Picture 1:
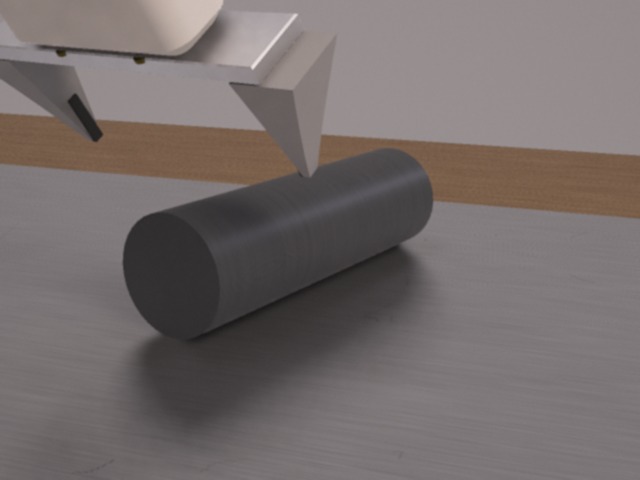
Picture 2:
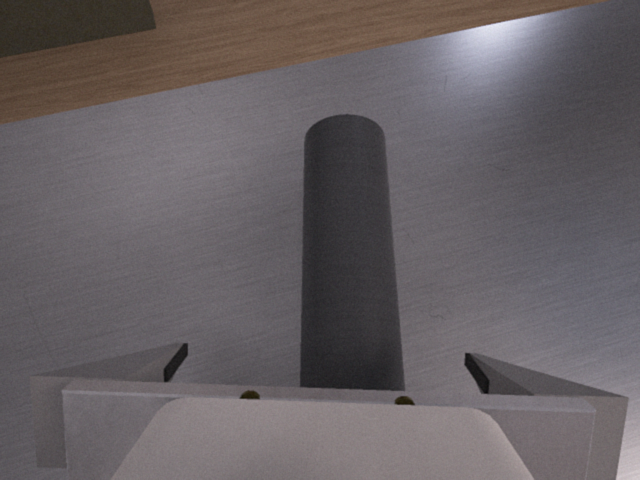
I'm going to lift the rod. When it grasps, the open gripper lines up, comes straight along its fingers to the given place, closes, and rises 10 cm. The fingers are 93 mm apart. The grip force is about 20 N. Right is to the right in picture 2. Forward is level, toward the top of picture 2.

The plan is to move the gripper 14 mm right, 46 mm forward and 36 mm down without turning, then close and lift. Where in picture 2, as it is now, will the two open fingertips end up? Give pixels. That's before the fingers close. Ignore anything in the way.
(252, 264) and (456, 271)

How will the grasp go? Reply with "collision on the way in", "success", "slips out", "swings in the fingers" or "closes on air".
success

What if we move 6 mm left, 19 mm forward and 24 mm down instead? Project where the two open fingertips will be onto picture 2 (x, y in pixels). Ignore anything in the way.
(195, 313) and (426, 321)

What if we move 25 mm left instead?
(112, 348) and (388, 358)

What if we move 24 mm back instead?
(178, 425) and (475, 436)
